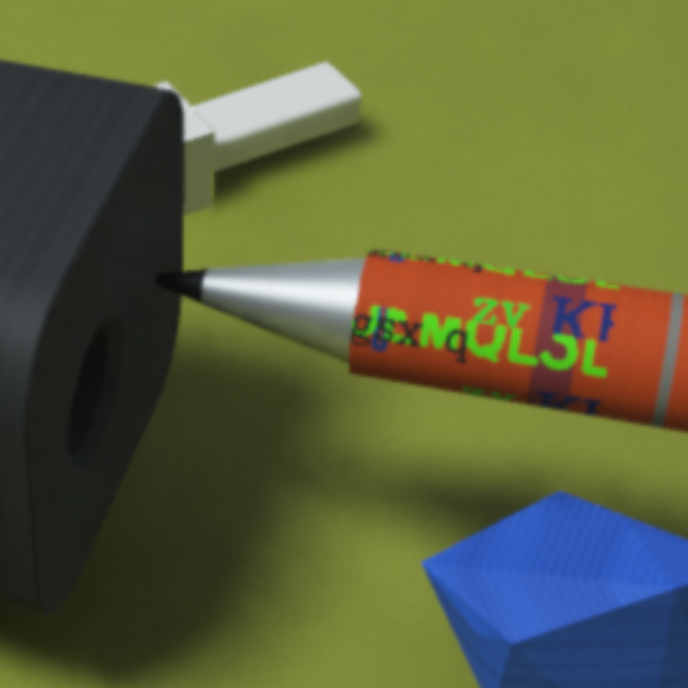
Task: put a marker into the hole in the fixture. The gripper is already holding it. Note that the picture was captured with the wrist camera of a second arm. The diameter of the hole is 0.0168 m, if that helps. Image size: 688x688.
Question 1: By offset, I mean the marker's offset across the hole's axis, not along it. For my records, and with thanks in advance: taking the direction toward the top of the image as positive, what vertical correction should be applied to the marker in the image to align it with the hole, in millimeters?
-15 mm
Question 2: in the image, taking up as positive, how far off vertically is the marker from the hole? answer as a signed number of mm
+15 mm
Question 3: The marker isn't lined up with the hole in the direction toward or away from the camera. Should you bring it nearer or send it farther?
Nearer
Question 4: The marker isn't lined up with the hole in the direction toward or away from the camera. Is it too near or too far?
Too far
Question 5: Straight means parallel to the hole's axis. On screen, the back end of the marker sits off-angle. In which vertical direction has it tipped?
Up
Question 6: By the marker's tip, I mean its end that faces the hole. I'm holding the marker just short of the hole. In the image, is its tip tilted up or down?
Down
